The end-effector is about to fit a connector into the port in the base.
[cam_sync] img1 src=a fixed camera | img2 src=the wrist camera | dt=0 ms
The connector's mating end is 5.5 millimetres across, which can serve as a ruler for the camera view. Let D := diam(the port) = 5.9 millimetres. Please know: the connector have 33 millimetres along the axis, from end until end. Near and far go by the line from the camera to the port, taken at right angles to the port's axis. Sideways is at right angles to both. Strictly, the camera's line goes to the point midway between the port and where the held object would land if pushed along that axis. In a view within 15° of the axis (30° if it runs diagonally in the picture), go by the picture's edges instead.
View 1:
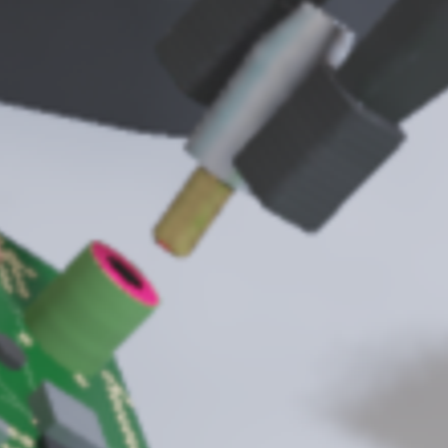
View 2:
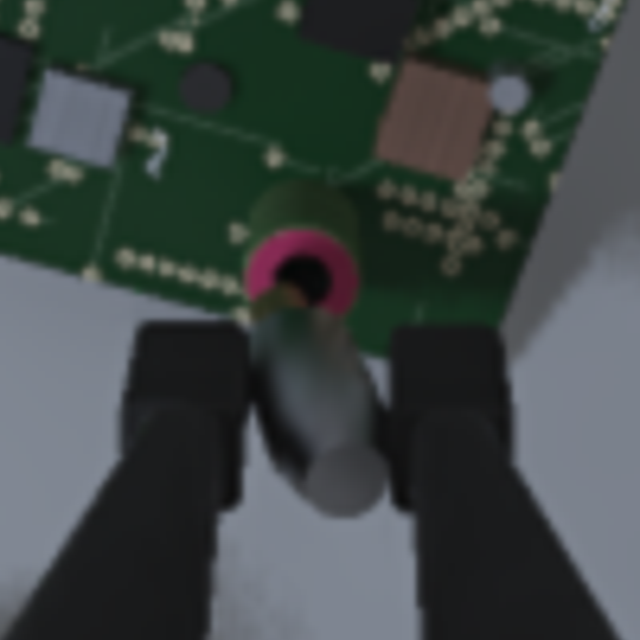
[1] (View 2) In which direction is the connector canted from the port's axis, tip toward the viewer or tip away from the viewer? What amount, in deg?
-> 0.6 deg away
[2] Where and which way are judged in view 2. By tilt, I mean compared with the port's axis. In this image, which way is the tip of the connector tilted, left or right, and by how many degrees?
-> Left, 11.0 degrees
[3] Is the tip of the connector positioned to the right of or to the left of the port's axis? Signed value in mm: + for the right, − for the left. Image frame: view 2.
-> -2.2
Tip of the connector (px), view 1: (166,249)
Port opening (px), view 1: (124,273)
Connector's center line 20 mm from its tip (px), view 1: (264,109)
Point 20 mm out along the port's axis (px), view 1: (237,153)
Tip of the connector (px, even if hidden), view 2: (277,308)
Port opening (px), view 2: (301,281)
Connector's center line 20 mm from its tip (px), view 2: (317,406)
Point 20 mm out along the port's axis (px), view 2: (298,376)
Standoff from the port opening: 6.0 mm
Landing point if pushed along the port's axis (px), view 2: (278,281)
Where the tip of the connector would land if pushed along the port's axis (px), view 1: (132,285)
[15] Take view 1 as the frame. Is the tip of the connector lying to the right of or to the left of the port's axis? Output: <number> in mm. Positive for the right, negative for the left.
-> 1.6
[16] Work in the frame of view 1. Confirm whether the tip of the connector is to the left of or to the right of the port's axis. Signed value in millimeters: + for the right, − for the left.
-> 1.6
